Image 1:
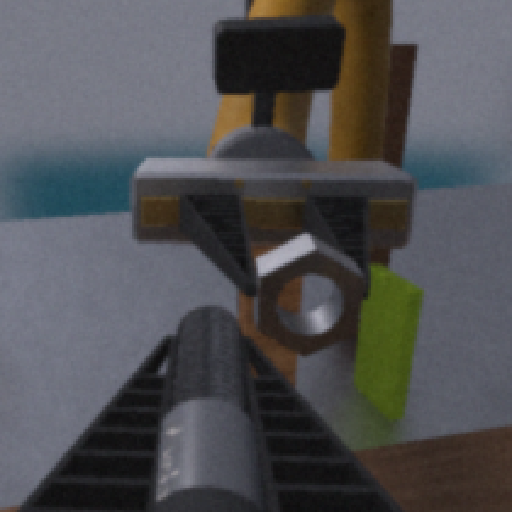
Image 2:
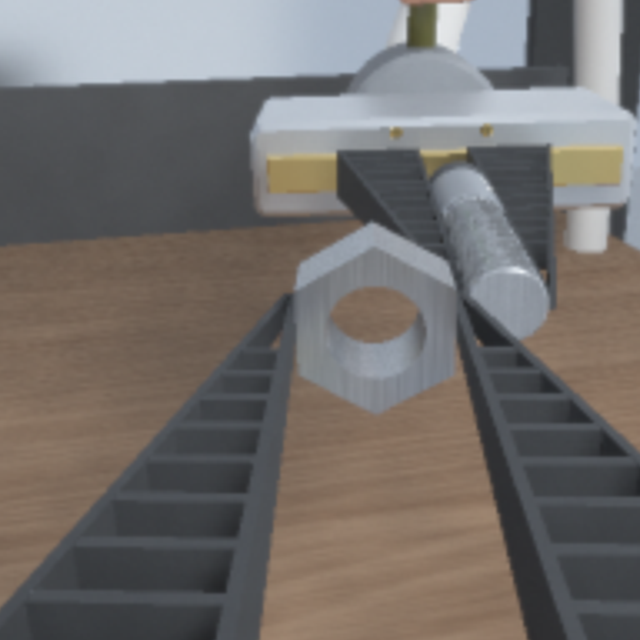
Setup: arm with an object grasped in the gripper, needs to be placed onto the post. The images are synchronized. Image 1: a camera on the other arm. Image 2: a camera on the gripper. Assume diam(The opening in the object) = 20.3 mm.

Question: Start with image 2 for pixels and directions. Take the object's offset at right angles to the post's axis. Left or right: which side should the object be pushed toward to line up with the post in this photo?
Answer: right
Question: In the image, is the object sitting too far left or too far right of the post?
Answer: Left
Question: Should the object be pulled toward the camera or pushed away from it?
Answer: pushed
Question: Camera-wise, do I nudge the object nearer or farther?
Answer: farther
